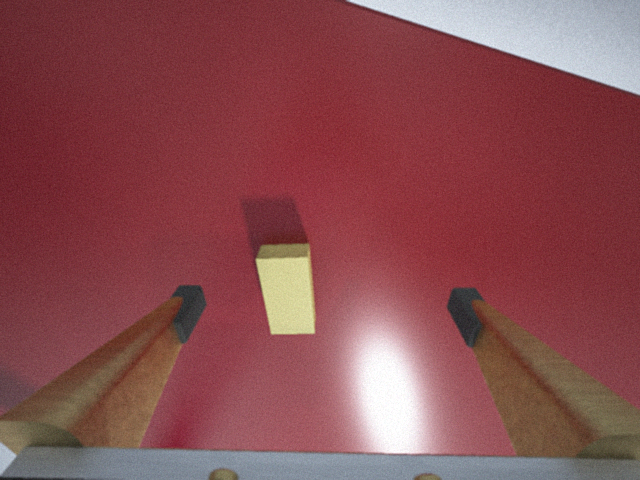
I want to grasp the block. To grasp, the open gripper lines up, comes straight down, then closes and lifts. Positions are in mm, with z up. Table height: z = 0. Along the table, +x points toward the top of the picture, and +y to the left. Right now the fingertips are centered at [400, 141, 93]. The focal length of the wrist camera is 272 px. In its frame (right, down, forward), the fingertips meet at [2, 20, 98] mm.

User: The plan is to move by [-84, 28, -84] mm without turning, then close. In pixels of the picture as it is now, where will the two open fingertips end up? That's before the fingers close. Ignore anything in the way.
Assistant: [234, 303] and [345, 305]

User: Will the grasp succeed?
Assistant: Yes
